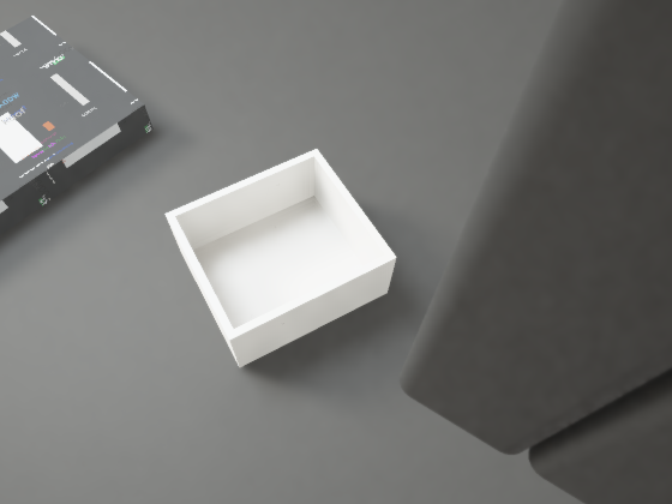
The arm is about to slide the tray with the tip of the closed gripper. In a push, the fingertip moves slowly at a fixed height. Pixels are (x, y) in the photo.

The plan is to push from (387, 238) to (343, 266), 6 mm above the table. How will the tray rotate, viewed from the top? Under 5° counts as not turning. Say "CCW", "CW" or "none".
CW
